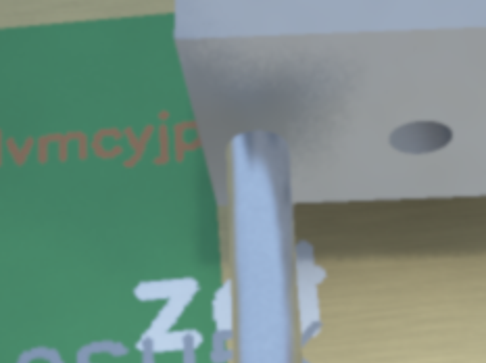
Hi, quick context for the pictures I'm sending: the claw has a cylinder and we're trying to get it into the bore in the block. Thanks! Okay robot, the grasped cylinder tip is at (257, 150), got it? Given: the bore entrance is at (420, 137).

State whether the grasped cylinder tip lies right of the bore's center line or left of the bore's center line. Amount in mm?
25.5 mm left

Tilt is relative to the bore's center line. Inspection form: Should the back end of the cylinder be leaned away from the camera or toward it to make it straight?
The back end should be leaned 7° away from the camera.

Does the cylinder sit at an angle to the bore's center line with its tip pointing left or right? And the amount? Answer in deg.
2° left

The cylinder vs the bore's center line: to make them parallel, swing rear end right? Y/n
no

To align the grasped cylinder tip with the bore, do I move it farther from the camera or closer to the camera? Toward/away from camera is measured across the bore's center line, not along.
farther

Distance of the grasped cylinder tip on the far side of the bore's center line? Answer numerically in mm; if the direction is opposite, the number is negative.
-11.1

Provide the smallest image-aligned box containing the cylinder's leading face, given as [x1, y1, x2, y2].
[226, 130, 288, 168]

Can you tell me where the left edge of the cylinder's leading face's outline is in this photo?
(226, 152)

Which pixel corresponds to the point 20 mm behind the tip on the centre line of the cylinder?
(263, 264)

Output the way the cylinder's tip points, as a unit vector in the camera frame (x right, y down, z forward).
[-0.07, -0.89, 0.46]

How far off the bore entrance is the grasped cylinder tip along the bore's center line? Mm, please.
7.3 mm

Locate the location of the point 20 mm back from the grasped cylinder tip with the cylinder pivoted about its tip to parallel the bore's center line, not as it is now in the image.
(259, 272)

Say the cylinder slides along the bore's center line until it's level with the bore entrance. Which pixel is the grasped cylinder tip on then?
(257, 108)
